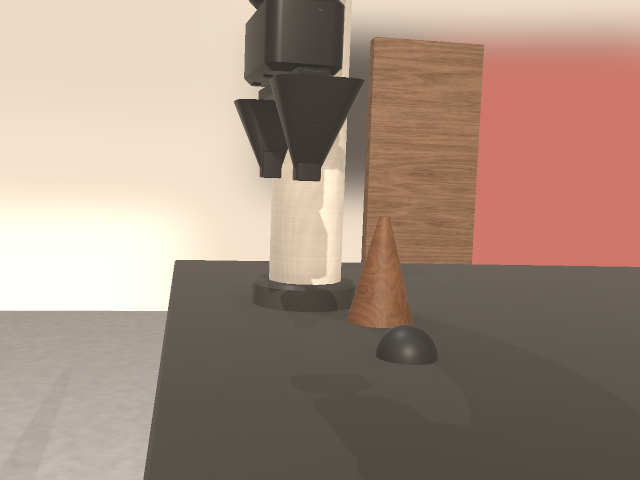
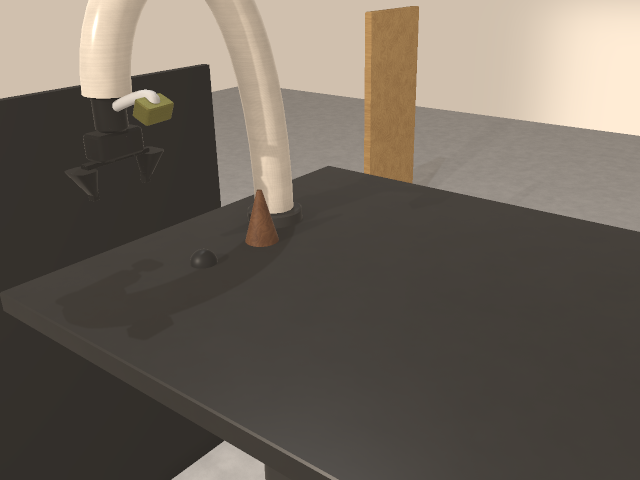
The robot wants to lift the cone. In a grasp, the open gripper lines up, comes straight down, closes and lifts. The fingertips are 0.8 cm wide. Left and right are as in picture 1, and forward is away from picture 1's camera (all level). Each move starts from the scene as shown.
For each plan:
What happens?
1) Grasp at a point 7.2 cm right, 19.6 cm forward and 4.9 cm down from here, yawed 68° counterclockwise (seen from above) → A finger catches its edge, and pushes it aside.
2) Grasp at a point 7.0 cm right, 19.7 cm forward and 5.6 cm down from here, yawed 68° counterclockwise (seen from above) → A finger catches its edge, and pushes it aside.
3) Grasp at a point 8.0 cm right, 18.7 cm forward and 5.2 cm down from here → It slips out as the fingers close.
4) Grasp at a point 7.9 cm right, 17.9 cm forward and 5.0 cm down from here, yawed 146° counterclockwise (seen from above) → It slips out as the fingers close.
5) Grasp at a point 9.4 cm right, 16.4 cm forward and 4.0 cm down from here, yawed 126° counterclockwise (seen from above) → The fingers miss it, and close on air.
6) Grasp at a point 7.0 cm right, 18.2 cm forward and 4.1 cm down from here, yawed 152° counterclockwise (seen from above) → It's held firmly, and lifts cleanly.
